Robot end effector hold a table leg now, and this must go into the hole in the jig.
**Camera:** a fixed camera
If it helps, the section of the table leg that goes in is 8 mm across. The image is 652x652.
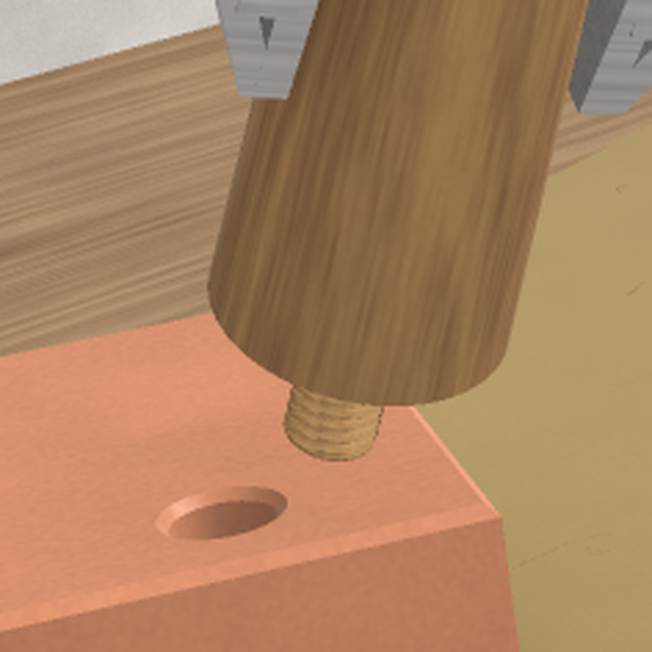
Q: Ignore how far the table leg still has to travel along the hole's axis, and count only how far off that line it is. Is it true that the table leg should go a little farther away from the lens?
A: Yes
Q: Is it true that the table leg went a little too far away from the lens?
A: No
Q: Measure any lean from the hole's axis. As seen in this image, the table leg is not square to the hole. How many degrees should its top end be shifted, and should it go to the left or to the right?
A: 16.4 degrees, to the left
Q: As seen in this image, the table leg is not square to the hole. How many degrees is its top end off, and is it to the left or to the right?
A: 16.4 degrees, to the right
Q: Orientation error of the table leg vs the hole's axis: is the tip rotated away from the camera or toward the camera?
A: away
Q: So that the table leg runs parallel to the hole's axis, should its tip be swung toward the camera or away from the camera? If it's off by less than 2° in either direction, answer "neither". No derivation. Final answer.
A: toward
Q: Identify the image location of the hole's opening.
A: [221, 512]
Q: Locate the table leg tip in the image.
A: [329, 431]
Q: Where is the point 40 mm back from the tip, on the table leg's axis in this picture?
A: [427, 24]
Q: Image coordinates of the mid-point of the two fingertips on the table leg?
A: [421, 69]
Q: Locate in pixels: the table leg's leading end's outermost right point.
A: [374, 434]
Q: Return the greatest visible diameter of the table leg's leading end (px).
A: 94 px
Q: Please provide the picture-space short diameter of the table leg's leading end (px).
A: 60 px
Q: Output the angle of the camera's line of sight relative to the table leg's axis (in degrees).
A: 50.6°
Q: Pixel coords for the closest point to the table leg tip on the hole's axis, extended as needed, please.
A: [210, 440]
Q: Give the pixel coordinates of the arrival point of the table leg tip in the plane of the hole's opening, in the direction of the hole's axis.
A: [339, 504]
